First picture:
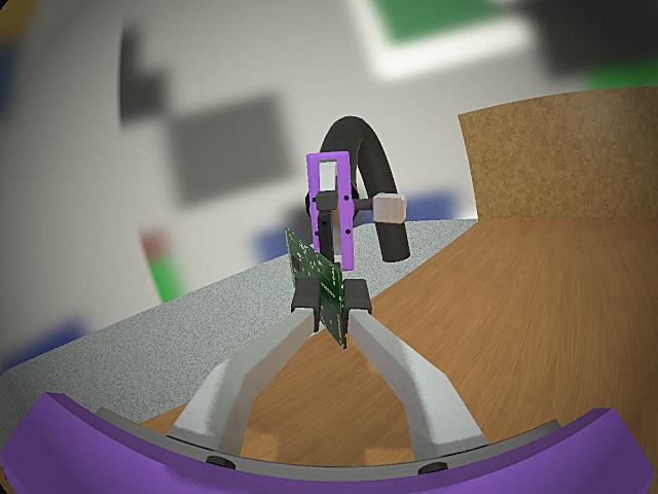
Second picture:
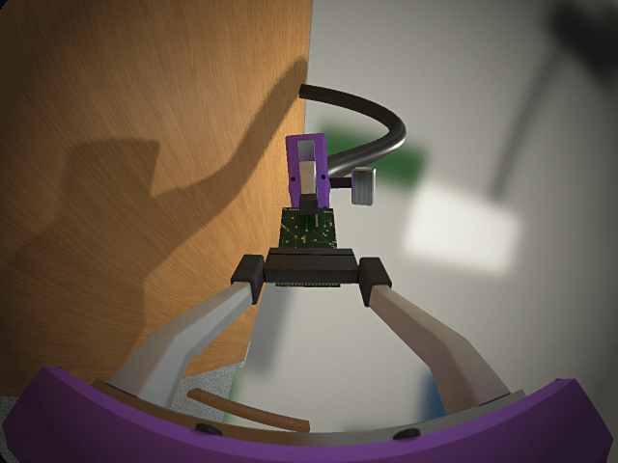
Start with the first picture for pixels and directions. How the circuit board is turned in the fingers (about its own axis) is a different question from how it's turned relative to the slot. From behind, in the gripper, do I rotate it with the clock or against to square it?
with
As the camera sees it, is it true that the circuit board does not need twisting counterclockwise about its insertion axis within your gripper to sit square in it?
Yes
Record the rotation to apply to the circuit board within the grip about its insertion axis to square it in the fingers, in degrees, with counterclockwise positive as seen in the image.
-7°
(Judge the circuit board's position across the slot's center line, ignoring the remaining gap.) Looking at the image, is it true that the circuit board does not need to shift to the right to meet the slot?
No
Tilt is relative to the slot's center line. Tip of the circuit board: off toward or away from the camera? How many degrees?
Away, 9°
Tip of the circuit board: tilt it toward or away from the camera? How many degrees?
Toward, 9°
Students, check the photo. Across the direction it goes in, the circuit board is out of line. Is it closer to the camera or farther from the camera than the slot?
Farther
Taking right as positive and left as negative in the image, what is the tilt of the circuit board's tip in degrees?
-26°
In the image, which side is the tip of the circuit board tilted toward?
Left
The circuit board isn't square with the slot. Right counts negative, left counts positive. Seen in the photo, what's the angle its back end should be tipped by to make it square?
26°
